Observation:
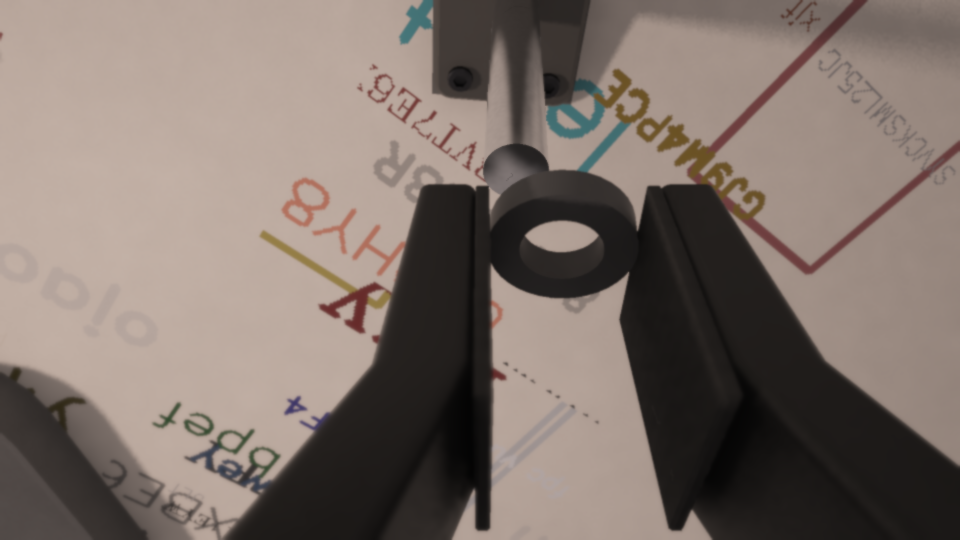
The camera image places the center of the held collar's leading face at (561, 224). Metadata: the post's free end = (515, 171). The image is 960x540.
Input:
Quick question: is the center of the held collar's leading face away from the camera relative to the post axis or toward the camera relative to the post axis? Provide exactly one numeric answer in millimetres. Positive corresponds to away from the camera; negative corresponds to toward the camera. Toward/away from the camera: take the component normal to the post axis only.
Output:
0.0

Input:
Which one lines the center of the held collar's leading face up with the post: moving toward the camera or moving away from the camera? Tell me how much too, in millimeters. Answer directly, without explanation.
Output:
0.0 mm

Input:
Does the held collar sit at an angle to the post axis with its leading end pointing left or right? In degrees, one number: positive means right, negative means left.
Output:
3

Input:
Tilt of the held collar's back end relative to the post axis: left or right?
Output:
left

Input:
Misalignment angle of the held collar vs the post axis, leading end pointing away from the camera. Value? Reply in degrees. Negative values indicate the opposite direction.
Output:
-3

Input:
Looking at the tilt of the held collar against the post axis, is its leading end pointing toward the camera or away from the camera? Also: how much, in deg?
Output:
3° toward
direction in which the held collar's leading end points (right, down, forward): [0.09, -0.75, 0.66]

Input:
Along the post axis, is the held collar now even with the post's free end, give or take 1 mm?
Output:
no
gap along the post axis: 10.4 mm
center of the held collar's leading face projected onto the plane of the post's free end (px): (557, 169)
